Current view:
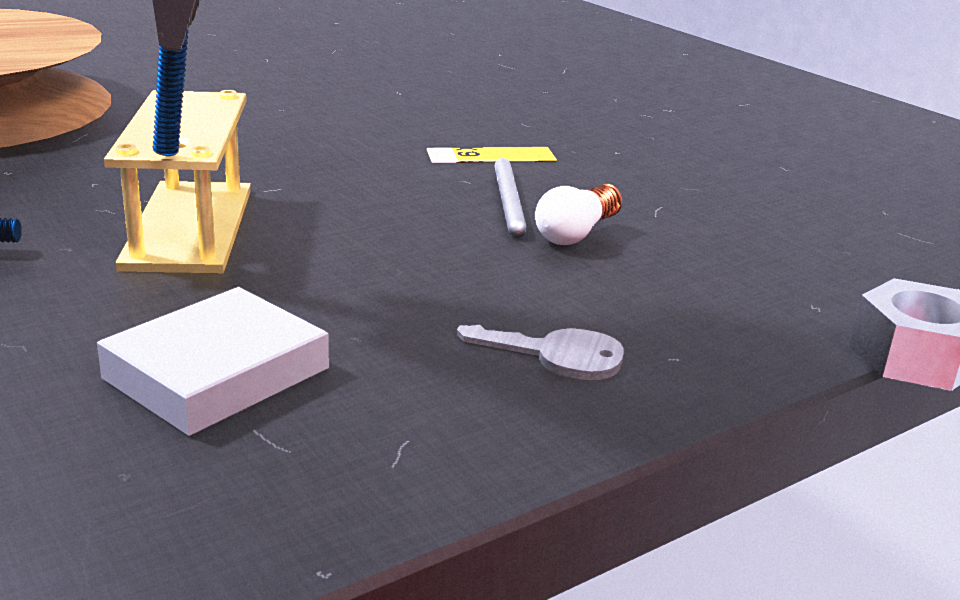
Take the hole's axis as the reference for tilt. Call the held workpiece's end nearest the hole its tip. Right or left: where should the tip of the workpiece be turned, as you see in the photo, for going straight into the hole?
right
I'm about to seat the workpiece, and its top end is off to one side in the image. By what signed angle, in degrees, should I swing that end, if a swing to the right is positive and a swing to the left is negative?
-8°
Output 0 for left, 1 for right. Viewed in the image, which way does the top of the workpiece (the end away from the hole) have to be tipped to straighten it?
0
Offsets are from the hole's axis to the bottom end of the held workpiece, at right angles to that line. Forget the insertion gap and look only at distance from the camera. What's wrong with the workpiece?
Too close to the camera.
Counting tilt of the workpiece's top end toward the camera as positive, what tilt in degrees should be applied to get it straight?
-7°
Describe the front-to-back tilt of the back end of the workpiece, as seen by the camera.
Leaning toward the camera
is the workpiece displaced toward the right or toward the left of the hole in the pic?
toward the left
